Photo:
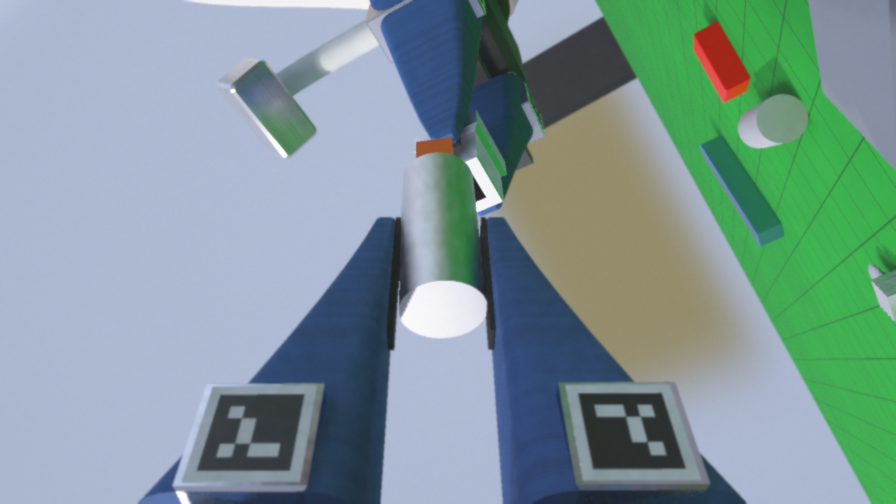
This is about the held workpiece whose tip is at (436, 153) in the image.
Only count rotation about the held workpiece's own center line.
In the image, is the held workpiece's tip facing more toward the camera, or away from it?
Away
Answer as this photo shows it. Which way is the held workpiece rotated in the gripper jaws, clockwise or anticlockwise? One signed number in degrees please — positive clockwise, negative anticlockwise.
-7.6
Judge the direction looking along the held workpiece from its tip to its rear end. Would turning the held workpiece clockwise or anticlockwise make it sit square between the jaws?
Anticlockwise
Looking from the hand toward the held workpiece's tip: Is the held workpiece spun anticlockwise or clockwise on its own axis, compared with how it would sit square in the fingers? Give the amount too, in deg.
7.6° anticlockwise
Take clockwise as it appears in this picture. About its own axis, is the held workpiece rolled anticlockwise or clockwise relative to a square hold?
Anticlockwise
